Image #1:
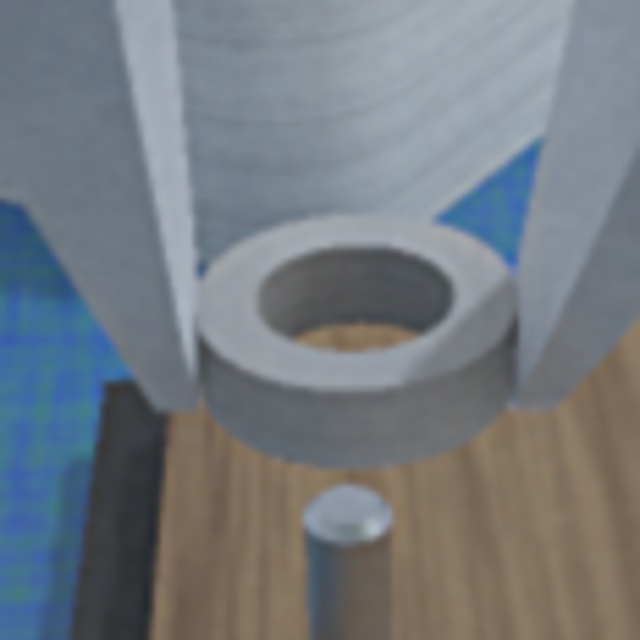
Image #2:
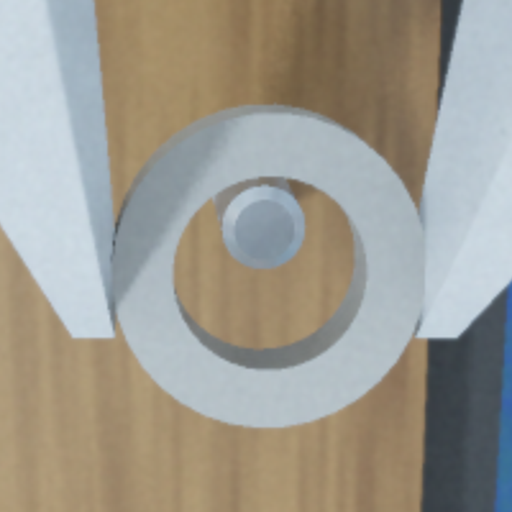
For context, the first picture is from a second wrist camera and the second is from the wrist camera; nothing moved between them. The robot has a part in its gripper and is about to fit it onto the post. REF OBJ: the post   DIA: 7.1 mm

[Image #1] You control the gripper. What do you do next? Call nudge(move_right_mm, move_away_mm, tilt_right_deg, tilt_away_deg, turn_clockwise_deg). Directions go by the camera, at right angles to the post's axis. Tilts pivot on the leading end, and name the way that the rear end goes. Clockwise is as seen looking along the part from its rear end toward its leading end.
nudge(-1.1, 0.2, 0, 2, 0)
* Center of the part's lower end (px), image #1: (357, 377)
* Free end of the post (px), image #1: (347, 505)
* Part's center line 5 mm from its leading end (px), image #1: (356, 320)
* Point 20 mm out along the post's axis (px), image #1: (340, 282)
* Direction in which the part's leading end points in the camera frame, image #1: [0.05, 0.74, 0.67]
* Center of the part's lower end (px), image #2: (262, 258)
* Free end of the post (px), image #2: (264, 230)
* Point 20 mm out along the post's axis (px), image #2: (285, 283)
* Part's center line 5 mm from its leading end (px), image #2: (267, 270)
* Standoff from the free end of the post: 12.0 mm
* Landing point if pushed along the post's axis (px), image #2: (251, 227)
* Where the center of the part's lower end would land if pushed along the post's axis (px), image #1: (360, 506)
